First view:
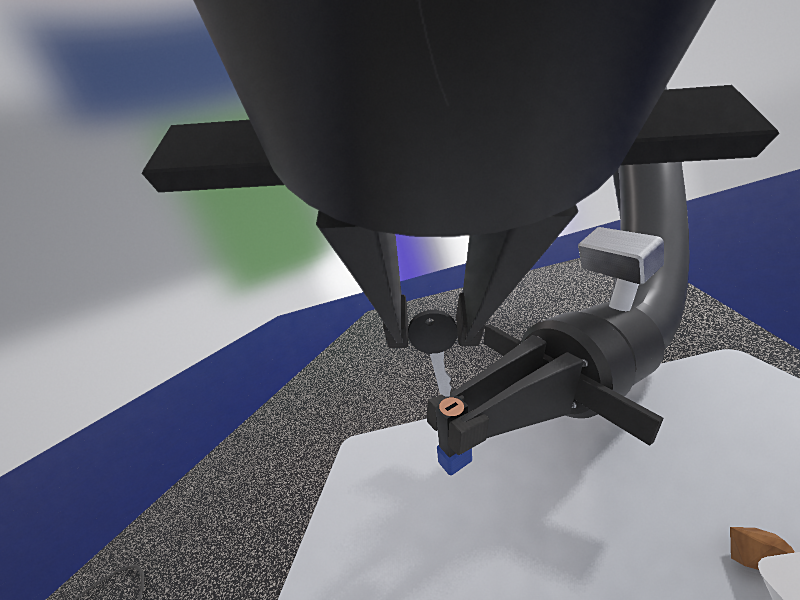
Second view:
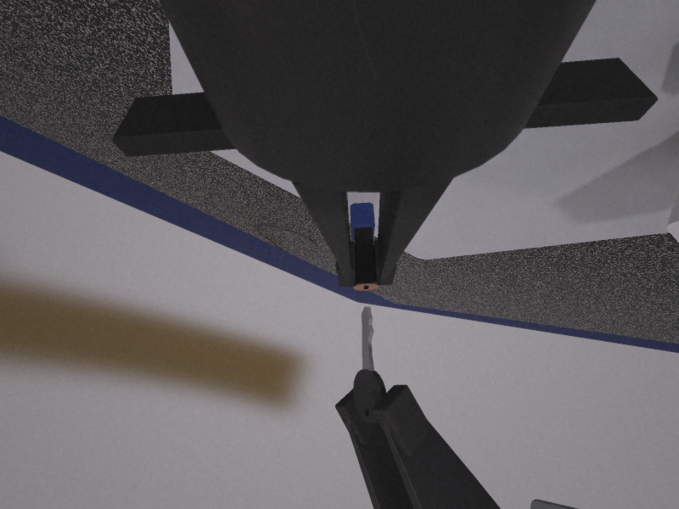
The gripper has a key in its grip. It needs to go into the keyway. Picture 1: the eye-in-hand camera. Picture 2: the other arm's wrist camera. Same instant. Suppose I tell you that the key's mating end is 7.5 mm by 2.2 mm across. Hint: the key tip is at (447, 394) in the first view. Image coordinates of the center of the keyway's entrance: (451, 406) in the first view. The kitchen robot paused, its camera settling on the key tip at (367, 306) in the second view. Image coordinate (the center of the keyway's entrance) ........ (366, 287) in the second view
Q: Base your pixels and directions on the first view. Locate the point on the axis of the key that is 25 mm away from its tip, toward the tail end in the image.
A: (439, 358)
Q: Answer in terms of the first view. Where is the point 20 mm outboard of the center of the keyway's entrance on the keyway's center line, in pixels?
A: (449, 378)
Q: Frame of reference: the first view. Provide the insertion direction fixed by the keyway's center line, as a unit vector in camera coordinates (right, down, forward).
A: [0.12, 0.88, 0.46]
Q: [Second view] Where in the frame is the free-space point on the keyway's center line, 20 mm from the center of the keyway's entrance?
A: (368, 326)
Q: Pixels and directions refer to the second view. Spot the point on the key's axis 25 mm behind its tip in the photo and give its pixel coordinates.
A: (368, 358)
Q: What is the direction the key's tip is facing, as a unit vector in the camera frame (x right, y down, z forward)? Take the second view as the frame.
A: [0.01, -0.97, 0.25]
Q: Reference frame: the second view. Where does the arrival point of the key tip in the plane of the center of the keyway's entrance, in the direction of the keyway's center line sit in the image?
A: (366, 288)
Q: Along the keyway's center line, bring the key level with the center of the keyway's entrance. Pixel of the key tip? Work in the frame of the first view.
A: (448, 408)
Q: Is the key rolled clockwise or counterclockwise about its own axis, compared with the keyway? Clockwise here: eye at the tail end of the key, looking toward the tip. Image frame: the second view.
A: Clockwise
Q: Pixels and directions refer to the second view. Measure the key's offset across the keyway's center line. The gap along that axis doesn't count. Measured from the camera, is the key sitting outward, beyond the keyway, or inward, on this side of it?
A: Outward
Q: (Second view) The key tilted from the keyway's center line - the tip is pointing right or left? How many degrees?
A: Right, 2.6 deg
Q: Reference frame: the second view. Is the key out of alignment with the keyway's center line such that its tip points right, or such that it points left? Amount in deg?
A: Right, 2.6 deg
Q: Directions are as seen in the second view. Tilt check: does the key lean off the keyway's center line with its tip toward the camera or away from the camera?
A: Toward
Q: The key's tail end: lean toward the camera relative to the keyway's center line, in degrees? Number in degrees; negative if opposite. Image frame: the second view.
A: -6.7
